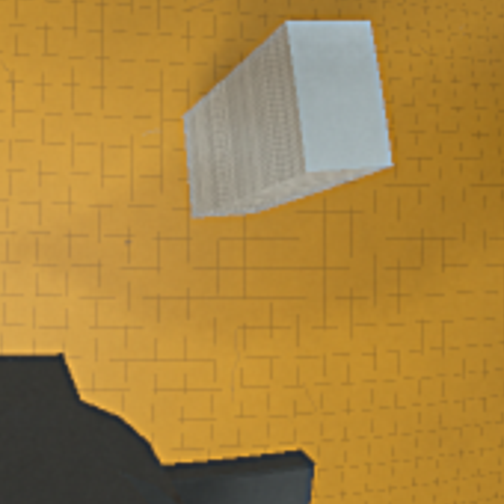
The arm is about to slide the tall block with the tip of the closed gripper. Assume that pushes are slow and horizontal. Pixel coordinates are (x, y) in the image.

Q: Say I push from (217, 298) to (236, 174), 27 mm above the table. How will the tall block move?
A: It slides along with almost no turn.
